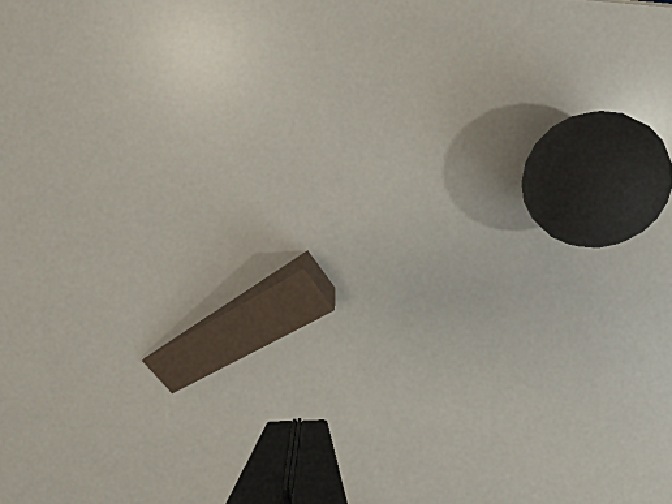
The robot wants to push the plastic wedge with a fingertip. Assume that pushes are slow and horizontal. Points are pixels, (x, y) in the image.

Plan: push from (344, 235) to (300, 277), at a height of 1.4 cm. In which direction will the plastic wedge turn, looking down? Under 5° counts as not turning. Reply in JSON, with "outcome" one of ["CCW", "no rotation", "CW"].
{"outcome": "no rotation"}
